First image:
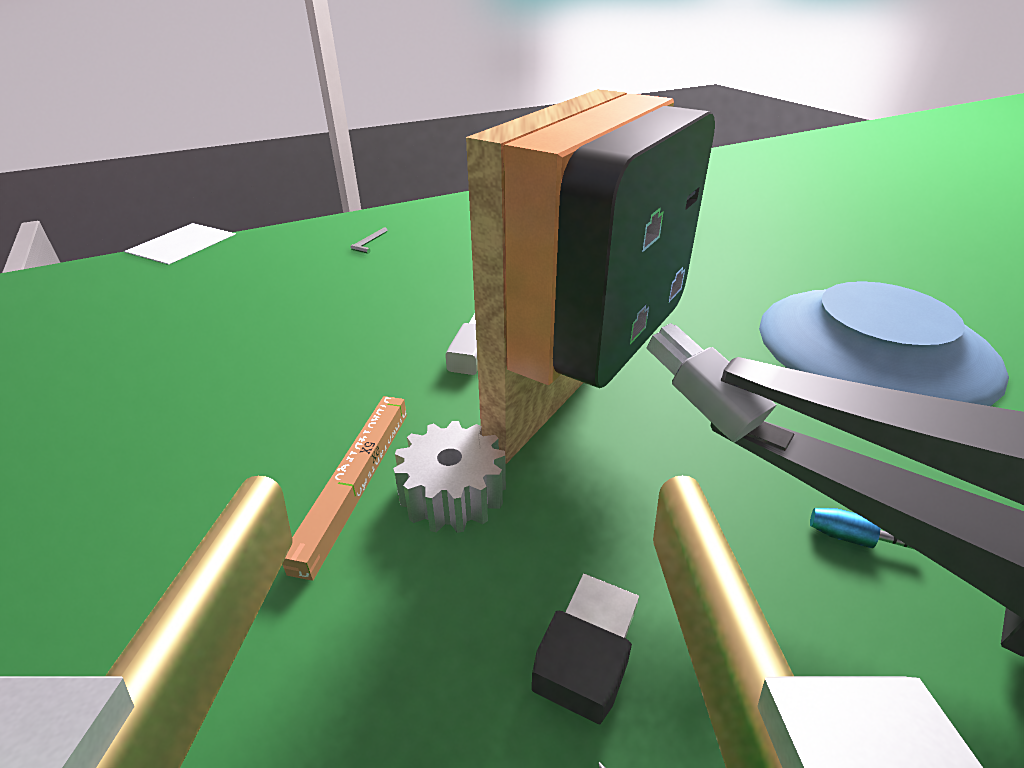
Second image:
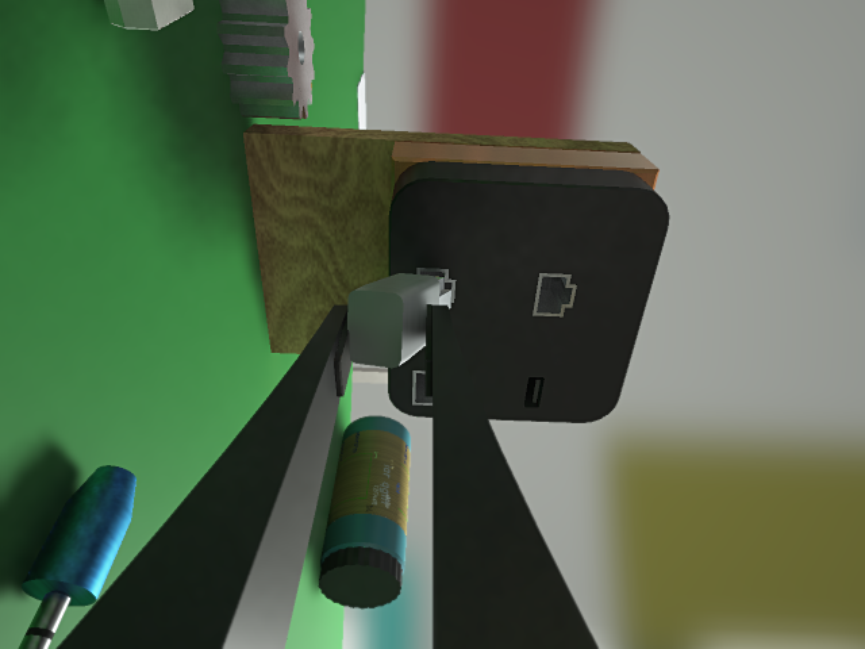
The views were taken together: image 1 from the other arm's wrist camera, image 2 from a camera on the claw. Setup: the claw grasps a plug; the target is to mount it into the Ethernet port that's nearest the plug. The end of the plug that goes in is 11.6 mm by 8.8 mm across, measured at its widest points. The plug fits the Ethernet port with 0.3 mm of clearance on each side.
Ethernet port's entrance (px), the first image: [639, 325]
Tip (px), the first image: [660, 336]
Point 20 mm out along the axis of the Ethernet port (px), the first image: [693, 341]
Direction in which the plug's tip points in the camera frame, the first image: [-0.58, -0.68, 0.45]
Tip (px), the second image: [431, 297]
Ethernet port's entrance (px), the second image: [431, 290]
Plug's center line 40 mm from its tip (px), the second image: [380, 326]
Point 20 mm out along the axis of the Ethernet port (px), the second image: [431, 326]
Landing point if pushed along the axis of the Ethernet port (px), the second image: [431, 281]
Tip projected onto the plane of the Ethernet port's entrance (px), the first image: [636, 328]

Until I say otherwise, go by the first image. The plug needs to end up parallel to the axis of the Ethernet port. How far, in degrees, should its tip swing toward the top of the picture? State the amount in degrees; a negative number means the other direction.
-24

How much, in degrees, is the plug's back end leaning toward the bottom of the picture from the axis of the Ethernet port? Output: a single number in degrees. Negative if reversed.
+24

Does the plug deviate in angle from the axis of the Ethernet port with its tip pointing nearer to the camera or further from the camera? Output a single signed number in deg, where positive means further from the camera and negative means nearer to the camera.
+7

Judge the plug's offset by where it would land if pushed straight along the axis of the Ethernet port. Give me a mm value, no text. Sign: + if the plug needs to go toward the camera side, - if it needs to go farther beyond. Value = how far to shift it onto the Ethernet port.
-2.3

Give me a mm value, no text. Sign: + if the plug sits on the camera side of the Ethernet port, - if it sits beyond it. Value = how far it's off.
2.3

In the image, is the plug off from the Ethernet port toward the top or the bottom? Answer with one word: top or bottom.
bottom

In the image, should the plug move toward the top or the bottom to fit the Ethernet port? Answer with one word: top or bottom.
top
